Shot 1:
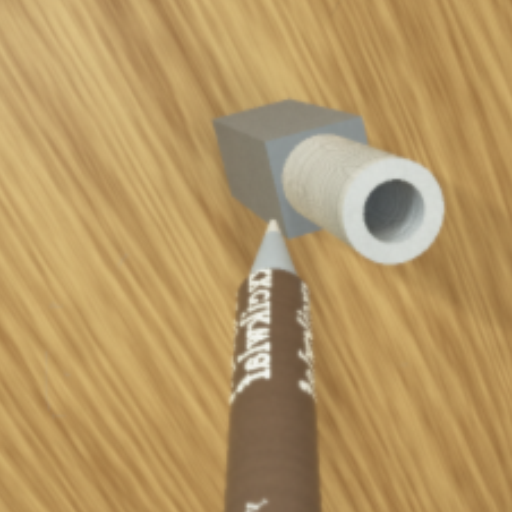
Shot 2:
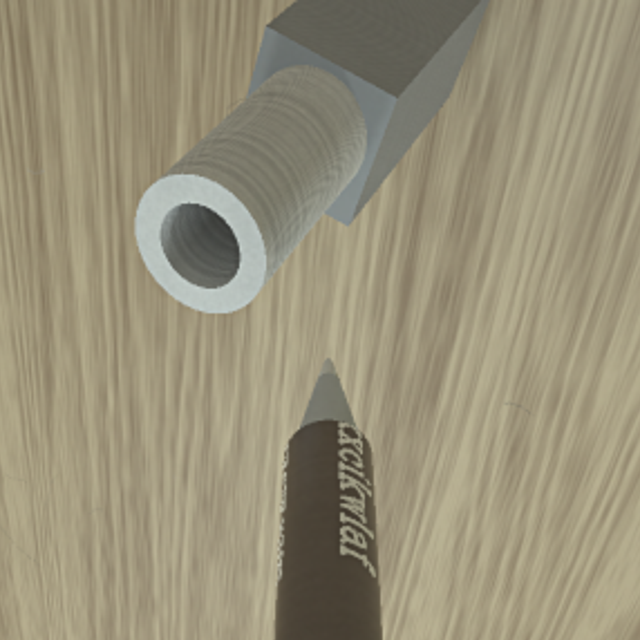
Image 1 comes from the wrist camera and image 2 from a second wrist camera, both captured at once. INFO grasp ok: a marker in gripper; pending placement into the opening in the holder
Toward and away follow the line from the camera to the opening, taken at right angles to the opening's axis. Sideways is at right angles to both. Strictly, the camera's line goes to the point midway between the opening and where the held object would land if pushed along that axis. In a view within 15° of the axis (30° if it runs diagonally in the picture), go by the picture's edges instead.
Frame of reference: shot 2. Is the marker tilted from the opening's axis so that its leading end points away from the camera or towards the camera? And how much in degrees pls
16.7° away

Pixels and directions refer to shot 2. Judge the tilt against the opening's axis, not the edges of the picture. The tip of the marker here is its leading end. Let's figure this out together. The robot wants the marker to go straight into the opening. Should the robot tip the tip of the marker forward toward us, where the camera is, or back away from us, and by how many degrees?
Forward toward us, 16.7 degrees.

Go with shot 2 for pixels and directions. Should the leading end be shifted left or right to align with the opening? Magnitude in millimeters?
26.3 mm left

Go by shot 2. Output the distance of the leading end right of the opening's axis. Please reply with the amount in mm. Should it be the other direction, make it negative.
26.3
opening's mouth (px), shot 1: (394, 211)
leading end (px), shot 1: (273, 222)
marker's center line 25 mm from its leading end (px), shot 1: (273, 287)
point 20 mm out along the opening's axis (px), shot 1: (433, 231)
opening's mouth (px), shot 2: (200, 247)
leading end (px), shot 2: (328, 361)
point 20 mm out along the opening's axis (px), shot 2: (141, 308)
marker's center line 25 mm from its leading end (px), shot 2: (328, 443)
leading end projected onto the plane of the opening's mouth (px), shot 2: (334, 353)
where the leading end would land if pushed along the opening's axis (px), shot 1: (270, 219)

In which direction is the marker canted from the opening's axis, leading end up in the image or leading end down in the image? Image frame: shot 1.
up

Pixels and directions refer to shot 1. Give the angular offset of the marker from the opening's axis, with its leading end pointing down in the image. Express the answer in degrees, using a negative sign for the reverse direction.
-20.8
